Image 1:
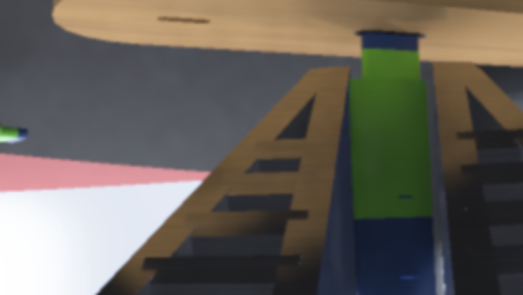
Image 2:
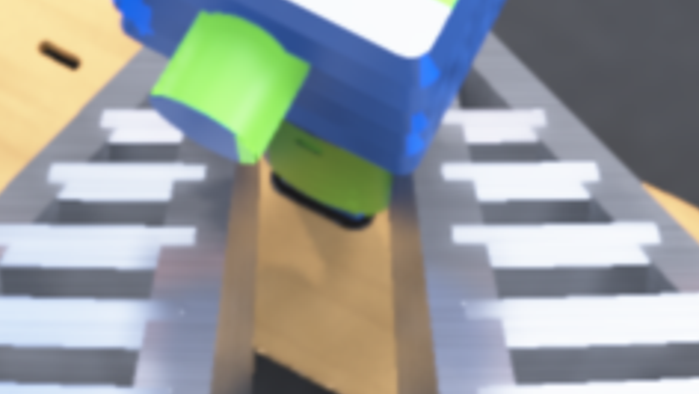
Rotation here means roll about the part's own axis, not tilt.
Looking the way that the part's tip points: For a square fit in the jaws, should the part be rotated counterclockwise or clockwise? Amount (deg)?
28° counterclockwise
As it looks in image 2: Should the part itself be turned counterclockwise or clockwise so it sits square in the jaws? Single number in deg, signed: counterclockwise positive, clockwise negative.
28
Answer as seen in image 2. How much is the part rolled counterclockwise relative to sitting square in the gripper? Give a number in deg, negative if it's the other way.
-28
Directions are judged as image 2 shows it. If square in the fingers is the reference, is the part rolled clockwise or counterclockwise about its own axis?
Clockwise
